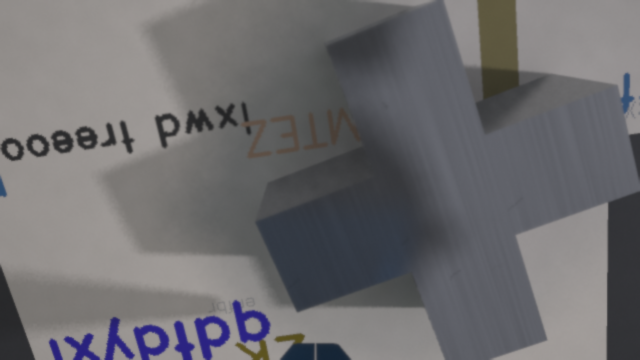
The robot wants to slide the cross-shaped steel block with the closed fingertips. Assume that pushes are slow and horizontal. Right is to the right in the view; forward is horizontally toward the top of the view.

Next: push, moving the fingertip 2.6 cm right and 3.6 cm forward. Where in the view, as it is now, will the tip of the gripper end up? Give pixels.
(442, 197)

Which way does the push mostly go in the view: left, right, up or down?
up

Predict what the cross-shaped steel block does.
It slides along with almost no turn.

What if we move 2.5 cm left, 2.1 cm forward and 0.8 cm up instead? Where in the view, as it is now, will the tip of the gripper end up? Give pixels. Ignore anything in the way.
(189, 283)

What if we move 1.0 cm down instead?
(315, 326)
